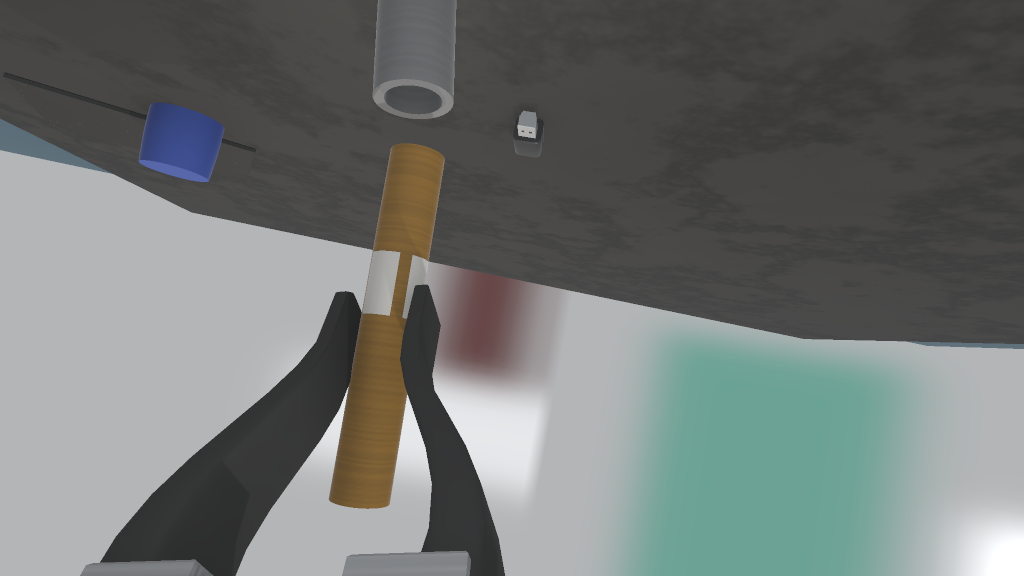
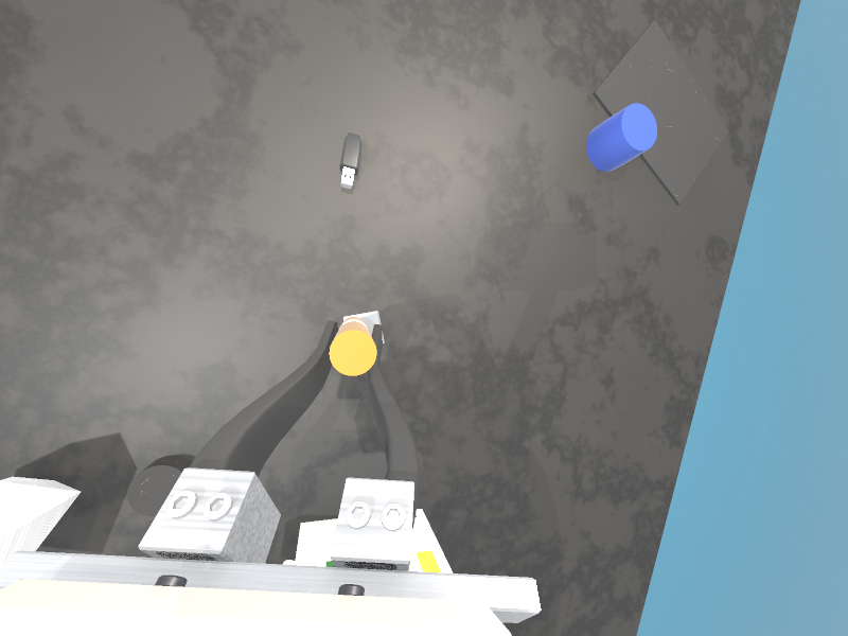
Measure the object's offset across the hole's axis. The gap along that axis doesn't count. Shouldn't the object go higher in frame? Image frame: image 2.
No

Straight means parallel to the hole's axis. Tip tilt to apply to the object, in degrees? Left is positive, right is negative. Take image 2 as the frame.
-7°
